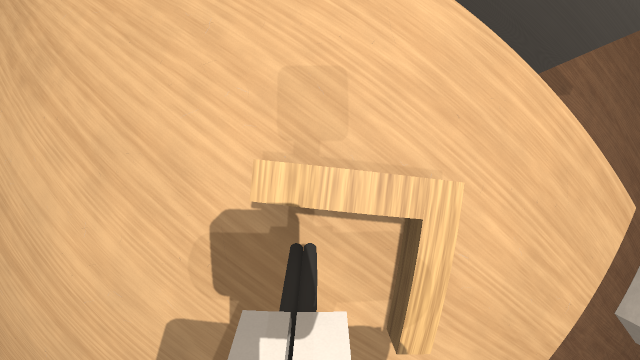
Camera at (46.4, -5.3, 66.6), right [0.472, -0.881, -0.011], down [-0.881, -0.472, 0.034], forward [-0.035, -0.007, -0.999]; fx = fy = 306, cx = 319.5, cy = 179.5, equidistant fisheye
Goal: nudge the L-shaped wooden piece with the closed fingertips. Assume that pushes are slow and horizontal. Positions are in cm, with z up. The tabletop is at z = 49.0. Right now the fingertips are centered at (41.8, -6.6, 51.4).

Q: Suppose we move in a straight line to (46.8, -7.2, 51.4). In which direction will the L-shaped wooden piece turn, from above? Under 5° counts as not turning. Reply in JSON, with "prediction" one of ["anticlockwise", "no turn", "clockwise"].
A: {"prediction": "clockwise"}
